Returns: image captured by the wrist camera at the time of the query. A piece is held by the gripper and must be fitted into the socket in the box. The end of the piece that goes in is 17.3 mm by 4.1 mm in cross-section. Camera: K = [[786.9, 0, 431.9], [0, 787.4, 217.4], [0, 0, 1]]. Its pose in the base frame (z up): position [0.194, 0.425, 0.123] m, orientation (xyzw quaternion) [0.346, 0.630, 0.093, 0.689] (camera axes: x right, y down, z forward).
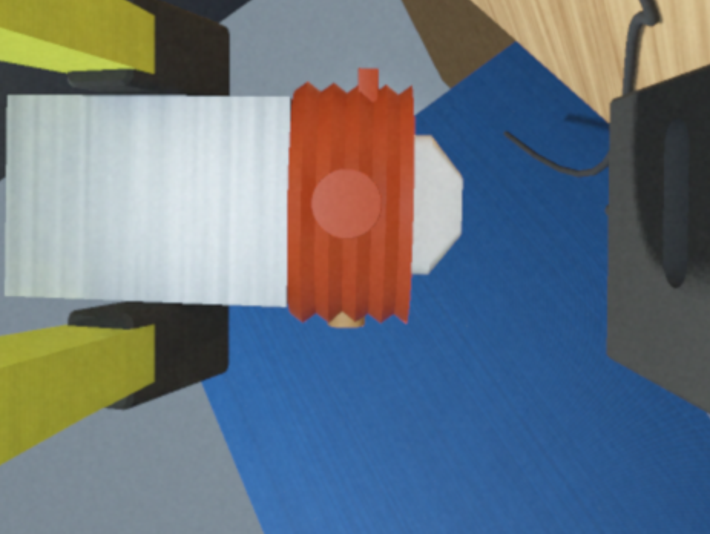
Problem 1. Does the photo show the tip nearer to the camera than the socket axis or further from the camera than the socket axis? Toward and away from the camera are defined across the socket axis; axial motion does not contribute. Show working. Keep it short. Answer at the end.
Tip at (460, 205), socket at (675, 203)
Gap along the axis ≈ 23.4 mm
Pushed straight in, it lands at (639, 207)
Its miss has a component of 35.9 px further from the camera
Scale that way ≈ 3.37 px/mm
Offset = 35.9 / 3.37 = 10.7 mm
Answer: further

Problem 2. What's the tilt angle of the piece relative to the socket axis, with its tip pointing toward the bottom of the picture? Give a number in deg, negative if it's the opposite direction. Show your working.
Tip at (460, 205)
50 mm back along its center line: (44, 196)
If it were straight, that would be at (39, 202)
The difference has a component of 6.6 px toward the top of the picture
At about 8.47 px/mm, that's 6.6 / 8.47 = 0.8 mm
Its tail end leans asin(0.8 / 50) = 1° that way, so its tip points toward the bottom of the picture
Answer: 1

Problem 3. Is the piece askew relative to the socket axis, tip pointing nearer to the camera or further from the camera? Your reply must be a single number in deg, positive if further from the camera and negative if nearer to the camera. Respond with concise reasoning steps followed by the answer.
If it were straight, the piece would be seen about 80° from end-on
It's seen about 82° from end-on
Its tail end leans 82 - 80 = 2° further from the camera, so its tip points nearer to the camera
Answer: -2

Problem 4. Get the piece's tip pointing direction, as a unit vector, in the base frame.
[0.29, 0.54, -0.79]

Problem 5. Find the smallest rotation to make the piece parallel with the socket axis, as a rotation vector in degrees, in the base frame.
[-1, -1, -1]

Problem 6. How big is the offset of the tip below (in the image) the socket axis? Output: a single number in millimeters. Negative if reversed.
0.5

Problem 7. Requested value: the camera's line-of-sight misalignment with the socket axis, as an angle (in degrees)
65

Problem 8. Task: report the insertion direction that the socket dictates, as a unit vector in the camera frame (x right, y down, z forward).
[0.99, 0.01, 0.13]

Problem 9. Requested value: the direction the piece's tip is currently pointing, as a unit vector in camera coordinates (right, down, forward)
[0.99, 0.02, 0.10]

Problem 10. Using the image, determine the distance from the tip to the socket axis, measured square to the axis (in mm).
10.7
